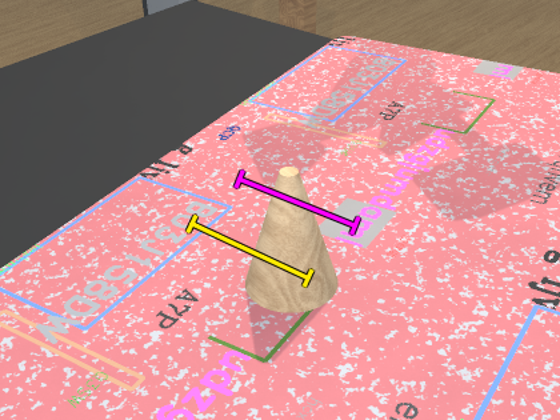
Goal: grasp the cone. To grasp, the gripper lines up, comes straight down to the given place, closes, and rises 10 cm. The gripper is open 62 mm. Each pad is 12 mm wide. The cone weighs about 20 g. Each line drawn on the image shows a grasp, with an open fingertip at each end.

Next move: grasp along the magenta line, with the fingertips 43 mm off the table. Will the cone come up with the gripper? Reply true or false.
true
